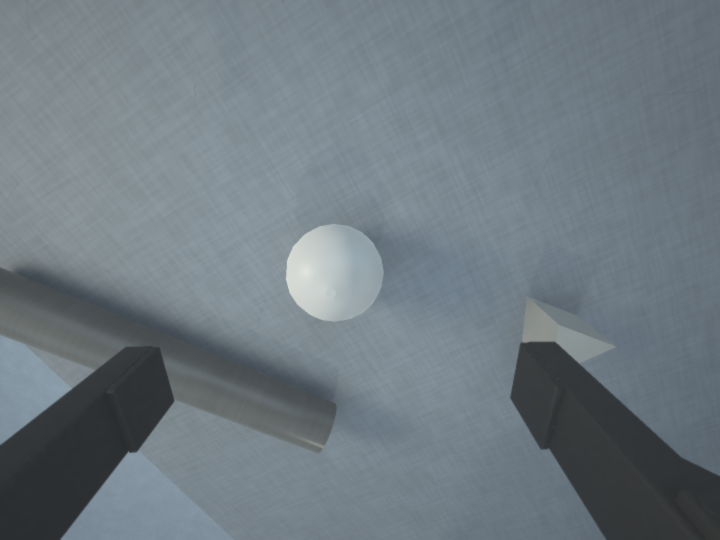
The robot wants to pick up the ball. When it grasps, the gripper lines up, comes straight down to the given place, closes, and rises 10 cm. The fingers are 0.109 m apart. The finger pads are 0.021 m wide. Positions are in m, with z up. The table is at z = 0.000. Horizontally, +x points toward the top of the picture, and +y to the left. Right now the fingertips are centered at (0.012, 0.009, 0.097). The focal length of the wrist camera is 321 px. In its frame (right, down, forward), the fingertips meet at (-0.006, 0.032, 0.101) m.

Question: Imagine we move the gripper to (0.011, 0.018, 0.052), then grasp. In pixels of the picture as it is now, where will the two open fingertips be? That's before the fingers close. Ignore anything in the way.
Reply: (207, 310) and (450, 307)

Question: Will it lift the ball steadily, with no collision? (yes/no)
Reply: no
